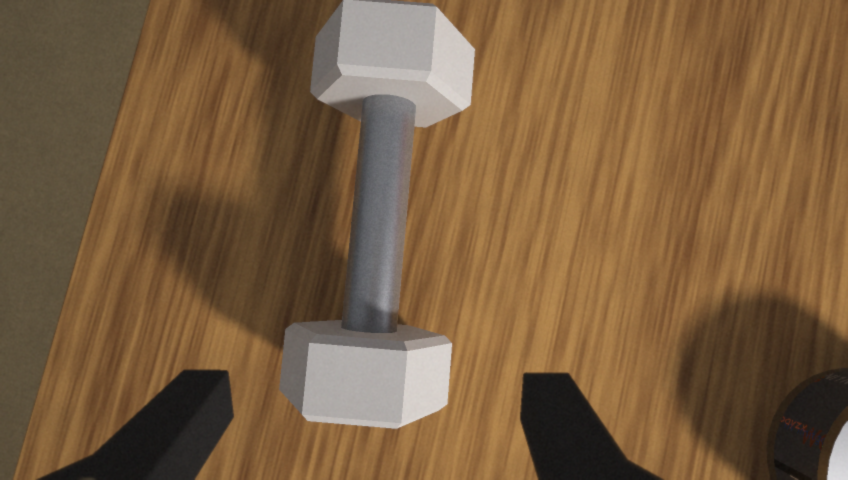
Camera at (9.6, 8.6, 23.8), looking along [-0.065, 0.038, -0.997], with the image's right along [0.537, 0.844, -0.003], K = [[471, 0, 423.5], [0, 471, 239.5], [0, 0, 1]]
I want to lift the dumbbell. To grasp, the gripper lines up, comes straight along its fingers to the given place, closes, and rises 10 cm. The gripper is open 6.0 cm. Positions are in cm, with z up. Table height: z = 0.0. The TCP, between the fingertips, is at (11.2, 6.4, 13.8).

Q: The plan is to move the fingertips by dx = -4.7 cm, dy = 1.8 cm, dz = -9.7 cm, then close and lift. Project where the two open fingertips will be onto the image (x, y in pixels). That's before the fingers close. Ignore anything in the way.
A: (305, 216) and (448, 217)

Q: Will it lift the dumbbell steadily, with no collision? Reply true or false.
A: false

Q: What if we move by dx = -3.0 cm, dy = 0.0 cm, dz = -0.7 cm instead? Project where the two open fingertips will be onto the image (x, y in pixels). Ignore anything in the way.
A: (175, 272) and (442, 274)

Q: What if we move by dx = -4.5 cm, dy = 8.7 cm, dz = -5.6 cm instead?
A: (451, 97) and (629, 98)

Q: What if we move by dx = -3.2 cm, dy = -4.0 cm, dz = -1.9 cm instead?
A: (57, 352) and (298, 354)

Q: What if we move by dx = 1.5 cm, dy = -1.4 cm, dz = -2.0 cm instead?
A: (244, 458) and (489, 460)

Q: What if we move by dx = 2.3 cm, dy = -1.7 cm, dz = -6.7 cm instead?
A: (302, 429) and (476, 431)

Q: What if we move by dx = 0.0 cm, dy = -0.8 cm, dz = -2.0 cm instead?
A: (236, 392) and (478, 394)
